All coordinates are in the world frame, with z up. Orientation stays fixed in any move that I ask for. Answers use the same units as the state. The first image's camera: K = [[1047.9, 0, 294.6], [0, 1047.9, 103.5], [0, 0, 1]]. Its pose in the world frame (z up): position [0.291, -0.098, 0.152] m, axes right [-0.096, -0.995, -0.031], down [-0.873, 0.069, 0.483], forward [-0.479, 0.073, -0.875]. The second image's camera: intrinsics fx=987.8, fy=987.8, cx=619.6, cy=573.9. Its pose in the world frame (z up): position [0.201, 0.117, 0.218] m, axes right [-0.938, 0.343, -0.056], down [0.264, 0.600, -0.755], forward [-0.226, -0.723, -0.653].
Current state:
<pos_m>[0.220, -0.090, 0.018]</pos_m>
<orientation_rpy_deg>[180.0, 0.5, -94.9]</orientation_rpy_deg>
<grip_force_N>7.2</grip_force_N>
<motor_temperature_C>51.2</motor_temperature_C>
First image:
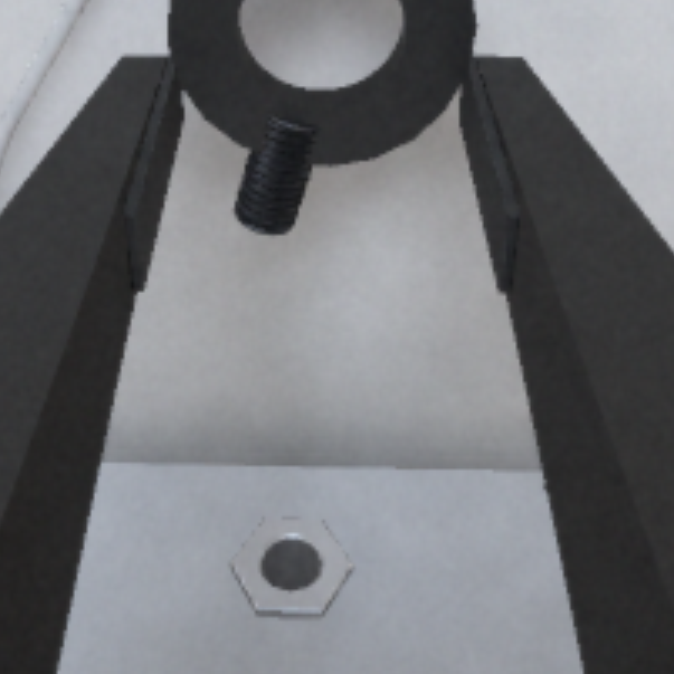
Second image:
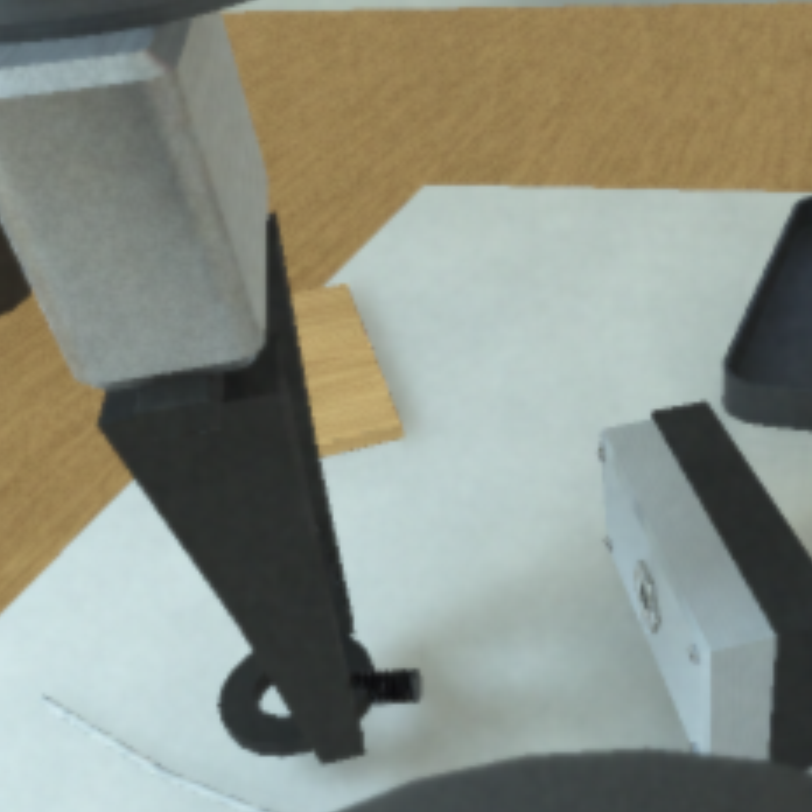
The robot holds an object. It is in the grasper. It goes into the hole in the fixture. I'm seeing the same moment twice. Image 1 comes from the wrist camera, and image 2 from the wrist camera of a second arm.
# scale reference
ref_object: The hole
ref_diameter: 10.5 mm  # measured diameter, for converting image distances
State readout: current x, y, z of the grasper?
[0.220, -0.090, 0.018]
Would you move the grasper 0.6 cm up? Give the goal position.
[0.220, -0.090, 0.024]
